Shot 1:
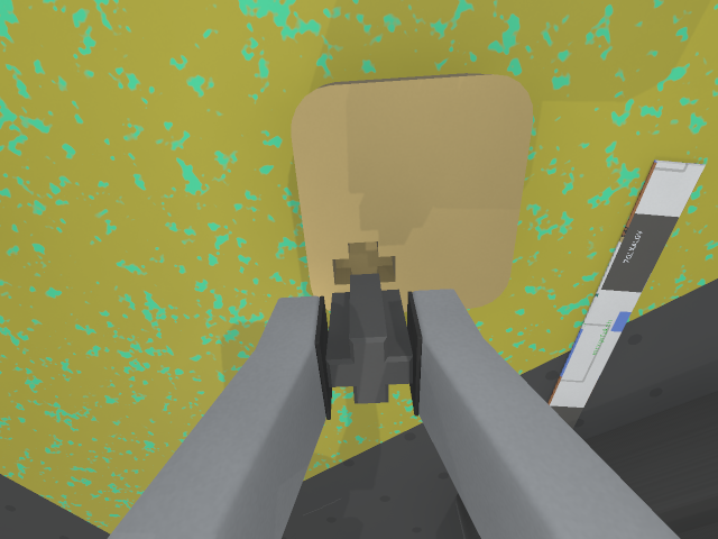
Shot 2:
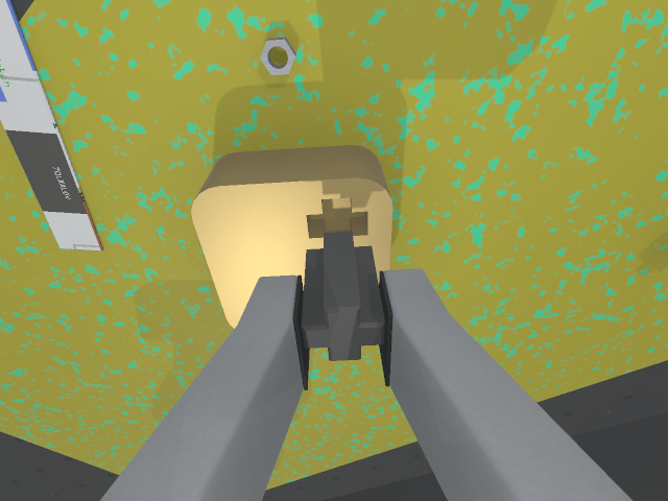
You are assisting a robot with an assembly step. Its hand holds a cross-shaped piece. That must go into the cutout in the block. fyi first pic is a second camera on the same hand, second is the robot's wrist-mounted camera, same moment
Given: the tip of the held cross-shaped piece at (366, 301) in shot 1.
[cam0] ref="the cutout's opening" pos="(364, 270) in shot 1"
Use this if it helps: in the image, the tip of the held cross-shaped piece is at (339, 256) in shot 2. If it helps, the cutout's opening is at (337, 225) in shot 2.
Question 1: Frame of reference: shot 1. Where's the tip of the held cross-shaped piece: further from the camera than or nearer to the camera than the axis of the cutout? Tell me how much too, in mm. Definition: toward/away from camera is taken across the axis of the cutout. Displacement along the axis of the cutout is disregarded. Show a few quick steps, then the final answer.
Shot 1: leading end at (366, 301), cutout at (364, 270)
Shot 2: leading end at (339, 256), cutout at (337, 225)
Let g be the gap along the axis, d the offset away from shot 1's camera, and s the offset to the right in shot 1
s ≈ 0.0 mm
In shot 1 it looks 9.0 mm out along the axis: 0.47 g + 0.88 d = 9.0
In shot 2 it looks 9.4 mm out along the axis: 0.55 g - 0.83 d = 9.4
Solving: g = 18.0 mm, d = 0.6 mm
Answer: 0.6 mm further

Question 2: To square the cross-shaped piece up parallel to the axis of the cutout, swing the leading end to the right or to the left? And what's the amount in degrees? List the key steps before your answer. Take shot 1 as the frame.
Leading end at (366, 301)
30 mm back along its center line: (370, 374)
If it were straight, that would be at (370, 374)
The difference has a component of 0.1 px to the right
At about 4.52 px/mm, that's 0.1 / 4.52 = 0.0 mm
Its tail end leans asin(0.0 / 30) = 0° that way
Answer: 0°

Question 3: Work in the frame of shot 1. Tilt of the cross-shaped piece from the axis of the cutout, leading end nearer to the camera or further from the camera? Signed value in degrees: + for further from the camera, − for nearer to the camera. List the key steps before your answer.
If it were straight, the cross-shaped piece would be seen about 32° from end-on
It's seen about 32° from end-on
Its tail end leans 32 - 32 = 0°
Answer: 0

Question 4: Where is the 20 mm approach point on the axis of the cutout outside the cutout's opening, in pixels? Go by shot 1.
(366, 303)

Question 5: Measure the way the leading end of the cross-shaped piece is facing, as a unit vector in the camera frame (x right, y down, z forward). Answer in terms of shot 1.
[0.00, -0.46, 0.89]

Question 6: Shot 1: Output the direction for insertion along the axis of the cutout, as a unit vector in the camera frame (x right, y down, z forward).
[0.00, -0.46, 0.89]

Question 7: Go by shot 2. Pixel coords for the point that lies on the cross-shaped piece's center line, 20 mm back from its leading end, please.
(342, 305)

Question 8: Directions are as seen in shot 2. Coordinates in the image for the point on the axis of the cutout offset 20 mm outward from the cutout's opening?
(339, 262)

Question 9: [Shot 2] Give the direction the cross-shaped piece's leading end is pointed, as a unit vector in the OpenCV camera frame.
[-0.01, -0.61, 0.79]

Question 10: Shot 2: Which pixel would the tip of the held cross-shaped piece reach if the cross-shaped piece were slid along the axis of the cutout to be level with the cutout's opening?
(337, 223)

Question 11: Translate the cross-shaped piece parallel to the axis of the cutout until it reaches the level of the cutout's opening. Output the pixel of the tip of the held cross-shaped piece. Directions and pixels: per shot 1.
(364, 272)

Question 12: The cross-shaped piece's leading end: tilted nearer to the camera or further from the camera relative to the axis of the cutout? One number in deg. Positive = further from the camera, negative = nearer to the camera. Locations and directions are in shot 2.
0

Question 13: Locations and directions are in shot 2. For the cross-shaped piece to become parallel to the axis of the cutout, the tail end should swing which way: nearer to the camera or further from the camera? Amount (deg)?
0°
